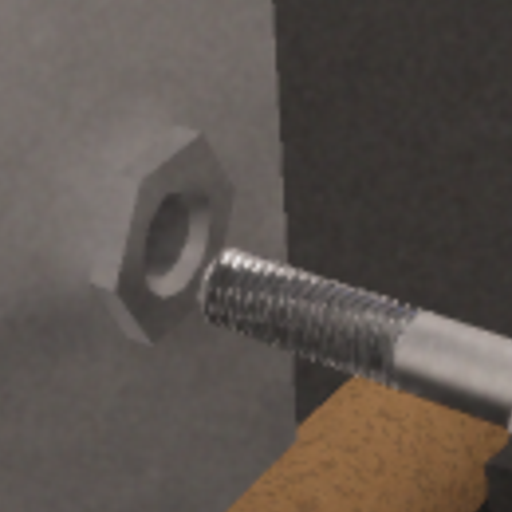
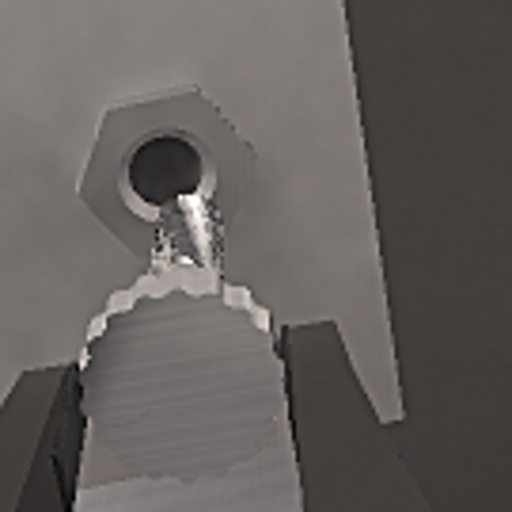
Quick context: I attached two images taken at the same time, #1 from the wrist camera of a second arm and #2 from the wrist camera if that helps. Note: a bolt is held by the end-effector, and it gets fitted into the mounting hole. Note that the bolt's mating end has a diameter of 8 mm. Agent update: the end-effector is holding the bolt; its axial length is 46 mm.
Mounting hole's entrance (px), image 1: (177, 238)
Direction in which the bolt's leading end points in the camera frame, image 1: [-0.75, -0.13, 0.65]

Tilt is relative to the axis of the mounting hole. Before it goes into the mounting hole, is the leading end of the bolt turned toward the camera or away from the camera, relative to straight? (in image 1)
away

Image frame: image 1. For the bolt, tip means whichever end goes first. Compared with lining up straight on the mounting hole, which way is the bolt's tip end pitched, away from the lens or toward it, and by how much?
Away from the lens, 7.8°
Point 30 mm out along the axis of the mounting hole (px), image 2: (199, 274)
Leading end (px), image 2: (189, 224)
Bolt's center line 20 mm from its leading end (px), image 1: (382, 340)

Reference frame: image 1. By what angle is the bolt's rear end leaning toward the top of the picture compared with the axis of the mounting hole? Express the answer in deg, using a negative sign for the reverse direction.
-1.3
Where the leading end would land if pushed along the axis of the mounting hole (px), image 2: (184, 211)

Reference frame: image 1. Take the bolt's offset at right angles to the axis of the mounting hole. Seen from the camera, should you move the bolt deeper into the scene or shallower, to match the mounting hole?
Shallower

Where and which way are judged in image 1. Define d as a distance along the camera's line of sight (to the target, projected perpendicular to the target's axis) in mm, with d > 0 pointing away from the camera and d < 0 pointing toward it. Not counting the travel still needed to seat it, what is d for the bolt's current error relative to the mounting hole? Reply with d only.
3.9
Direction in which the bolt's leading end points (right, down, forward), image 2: [0.02, -0.36, 0.93]
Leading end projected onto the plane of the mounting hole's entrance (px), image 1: (187, 274)
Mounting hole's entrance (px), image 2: (167, 176)

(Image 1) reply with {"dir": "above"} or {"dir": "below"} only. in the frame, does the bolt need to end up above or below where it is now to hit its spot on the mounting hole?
{"dir": "above"}
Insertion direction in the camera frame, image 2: [-0.11, -0.40, 0.91]
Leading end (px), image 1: (223, 285)
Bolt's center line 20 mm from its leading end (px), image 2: (186, 285)
